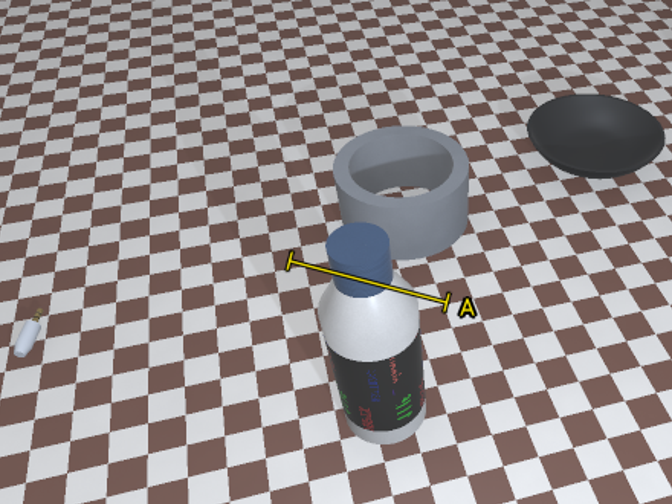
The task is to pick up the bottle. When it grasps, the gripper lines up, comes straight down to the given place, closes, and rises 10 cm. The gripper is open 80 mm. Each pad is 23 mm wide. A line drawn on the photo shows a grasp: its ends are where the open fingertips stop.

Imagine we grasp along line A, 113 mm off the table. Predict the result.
It's held firmly, and lifts cleanly.
